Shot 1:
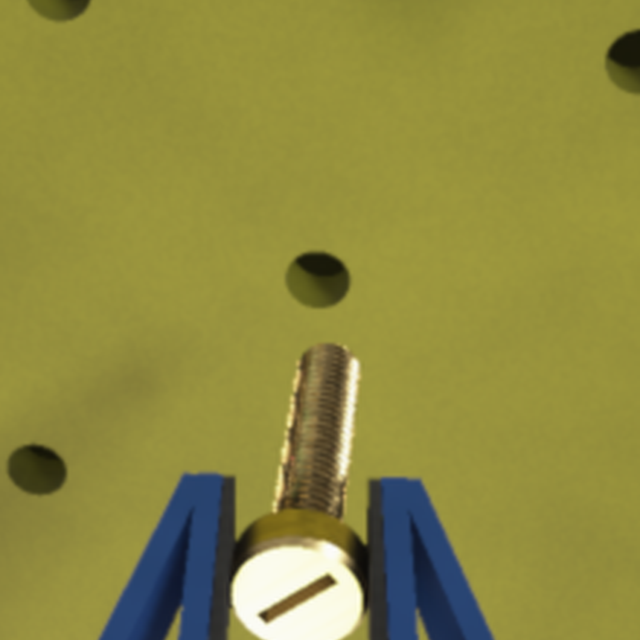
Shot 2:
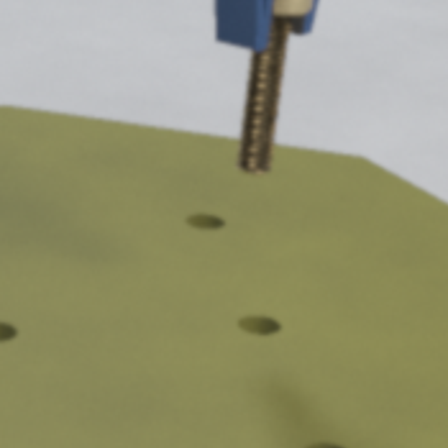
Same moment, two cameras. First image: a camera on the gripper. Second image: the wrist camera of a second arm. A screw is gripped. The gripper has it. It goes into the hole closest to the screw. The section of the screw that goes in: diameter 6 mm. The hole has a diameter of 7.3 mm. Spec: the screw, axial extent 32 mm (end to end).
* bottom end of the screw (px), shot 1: (329, 366)
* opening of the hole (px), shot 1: (317, 280)
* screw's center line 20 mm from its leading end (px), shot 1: (310, 502)
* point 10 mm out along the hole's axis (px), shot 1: (309, 327)
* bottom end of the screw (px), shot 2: (253, 168)
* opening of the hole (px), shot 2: (259, 325)
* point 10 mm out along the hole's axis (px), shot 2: (264, 270)
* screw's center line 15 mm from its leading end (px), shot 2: (264, 80)
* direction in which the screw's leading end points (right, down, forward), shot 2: [-0.15, 0.86, 0.48]
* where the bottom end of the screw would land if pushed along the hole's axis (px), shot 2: (240, 310)
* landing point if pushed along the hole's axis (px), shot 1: (347, 241)
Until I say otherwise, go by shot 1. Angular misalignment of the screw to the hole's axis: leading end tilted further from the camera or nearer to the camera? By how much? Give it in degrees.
nearer, 3 degrees
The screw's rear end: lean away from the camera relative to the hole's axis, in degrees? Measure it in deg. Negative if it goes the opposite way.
3
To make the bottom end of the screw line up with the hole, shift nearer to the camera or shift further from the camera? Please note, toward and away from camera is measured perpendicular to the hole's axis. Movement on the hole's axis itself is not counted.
further
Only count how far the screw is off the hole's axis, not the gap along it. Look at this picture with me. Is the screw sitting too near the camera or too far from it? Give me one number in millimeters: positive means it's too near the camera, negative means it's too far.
+5.4 mm
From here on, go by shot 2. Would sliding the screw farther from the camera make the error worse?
Yes
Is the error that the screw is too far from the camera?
Yes
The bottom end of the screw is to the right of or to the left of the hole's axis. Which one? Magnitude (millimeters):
left, 3.3 mm
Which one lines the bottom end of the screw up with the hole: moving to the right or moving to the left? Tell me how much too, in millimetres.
right, 3.3 mm
